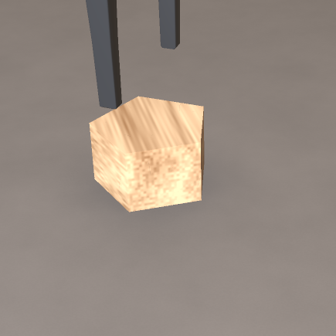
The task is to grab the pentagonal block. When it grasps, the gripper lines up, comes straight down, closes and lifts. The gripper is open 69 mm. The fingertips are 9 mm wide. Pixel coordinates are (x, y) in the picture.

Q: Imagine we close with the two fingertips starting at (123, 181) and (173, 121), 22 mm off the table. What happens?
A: It's held firmly, and lifts cleanly.
